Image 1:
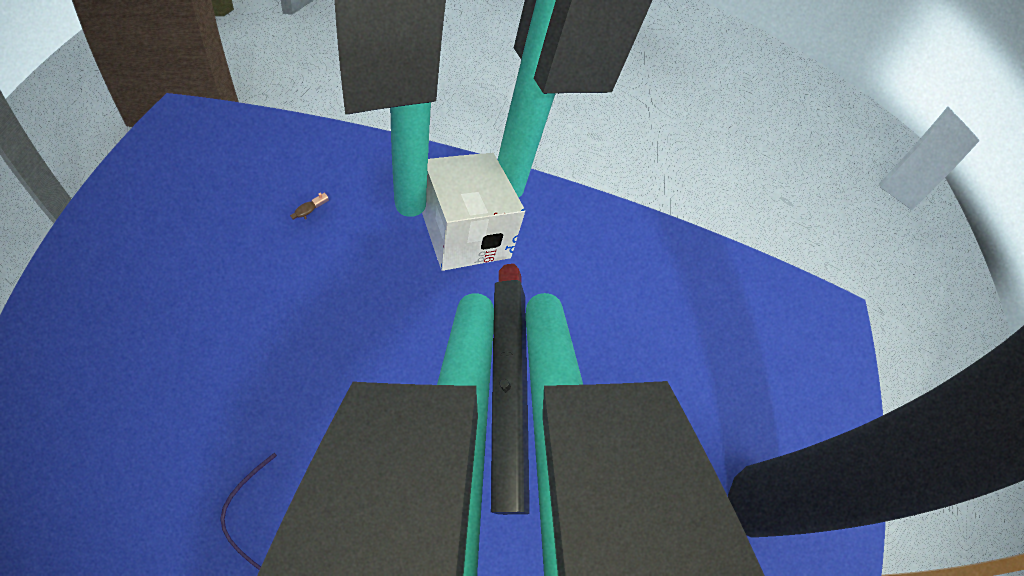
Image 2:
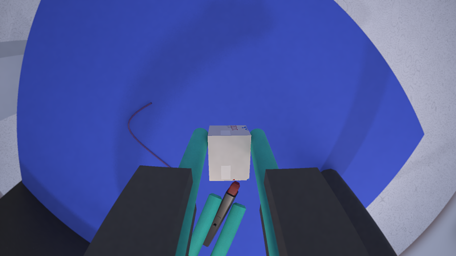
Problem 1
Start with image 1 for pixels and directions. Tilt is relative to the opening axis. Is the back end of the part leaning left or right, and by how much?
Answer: Left, 20°
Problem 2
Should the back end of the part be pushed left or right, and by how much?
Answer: Right, 20°
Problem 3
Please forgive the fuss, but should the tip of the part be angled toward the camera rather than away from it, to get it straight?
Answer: Yes
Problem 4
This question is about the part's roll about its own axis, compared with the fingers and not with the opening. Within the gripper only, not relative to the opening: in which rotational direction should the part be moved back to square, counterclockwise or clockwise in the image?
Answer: Clockwise
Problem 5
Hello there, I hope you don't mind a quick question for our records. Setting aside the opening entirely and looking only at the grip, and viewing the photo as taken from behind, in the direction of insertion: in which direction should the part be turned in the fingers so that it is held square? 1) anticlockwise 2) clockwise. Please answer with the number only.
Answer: 2
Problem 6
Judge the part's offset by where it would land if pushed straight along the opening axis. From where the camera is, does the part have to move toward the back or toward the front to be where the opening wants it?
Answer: front
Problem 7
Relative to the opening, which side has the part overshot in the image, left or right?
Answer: Right
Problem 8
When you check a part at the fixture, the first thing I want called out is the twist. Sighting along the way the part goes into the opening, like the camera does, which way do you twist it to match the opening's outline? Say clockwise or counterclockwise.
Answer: clockwise
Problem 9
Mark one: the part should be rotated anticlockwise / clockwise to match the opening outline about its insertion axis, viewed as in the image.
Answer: clockwise
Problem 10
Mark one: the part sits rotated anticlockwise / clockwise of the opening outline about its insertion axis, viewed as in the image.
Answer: anticlockwise
